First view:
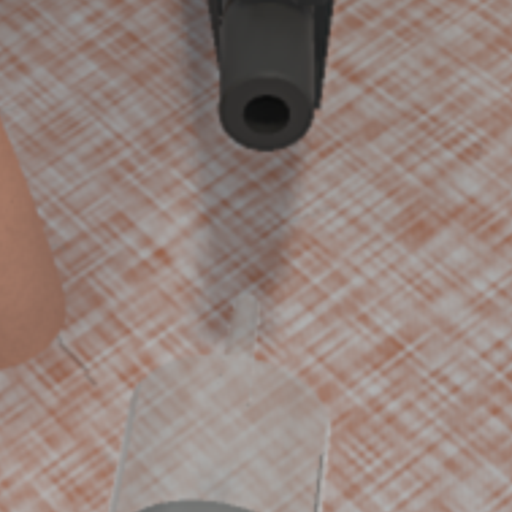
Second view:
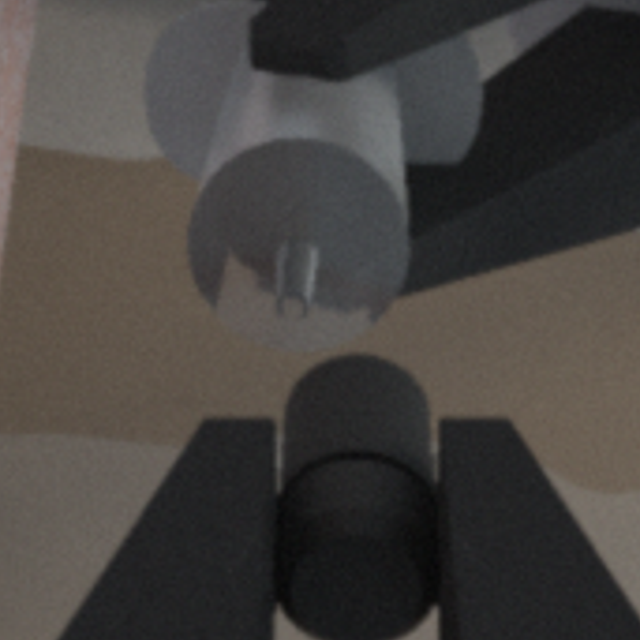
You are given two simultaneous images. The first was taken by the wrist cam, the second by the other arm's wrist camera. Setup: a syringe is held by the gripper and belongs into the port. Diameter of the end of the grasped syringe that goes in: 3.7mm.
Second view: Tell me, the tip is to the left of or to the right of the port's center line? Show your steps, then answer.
Tip at (292, 305), port at (357, 417)
Gap along the axis ≈ 23.9 mm
Pushed straight in, it lands at (283, 436)
Its miss has a component of 73.2 px to the left
Scale that way ≈ 13.03 px/mm
Offset = 73.2 / 13.03 = 5.6 mm
Final answer: Left

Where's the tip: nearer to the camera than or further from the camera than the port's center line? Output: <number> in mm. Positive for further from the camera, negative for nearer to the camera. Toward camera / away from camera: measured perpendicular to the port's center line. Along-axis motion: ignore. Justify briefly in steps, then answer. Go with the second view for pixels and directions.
The second view: tip at (292, 305), port at (357, 417)
The first view: tip at (247, 303), port at (266, 115)
Let g be the gap along the axis, d the offset away from the second view's camera, and s the offset to the right in the second view
s ≈ -5.6 mm
In the second view it looks 9.8 mm out along the axis: 0.47 g - 0.88 d - 0.04 s = 9.8
In the first view it looks 19.5 mm out along the axis: 0.64 g - 0.02 d - 0.77 s = 19.5
Solving: g = 23.8 mm, d = 1.8 mm
Final answer: +1.8

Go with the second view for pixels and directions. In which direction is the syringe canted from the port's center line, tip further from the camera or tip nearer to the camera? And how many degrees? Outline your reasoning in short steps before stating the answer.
Tip at (292, 305)
50 mm back along its center line: (307, 160)
If it were straight, that would be at (306, 116)
The difference has a component of 42.8 px further from the camera
At about 8.56 px/mm, that's 42.8 / 8.56 = 5.0 mm
Its tail end leans asin(5.0 / 50) = 6° that way, so its tip points nearer to the camera
Final answer: Nearer, 6°
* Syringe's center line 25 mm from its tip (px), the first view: (220, 483)
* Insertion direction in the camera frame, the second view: [-0.01, 0.50, -0.86]
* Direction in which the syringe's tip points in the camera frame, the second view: [-0.01, 0.42, -0.91]
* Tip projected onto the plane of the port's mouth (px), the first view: (249, 153)

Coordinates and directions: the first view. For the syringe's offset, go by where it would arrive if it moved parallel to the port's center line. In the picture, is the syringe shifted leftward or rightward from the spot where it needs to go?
It's shifted leftward.
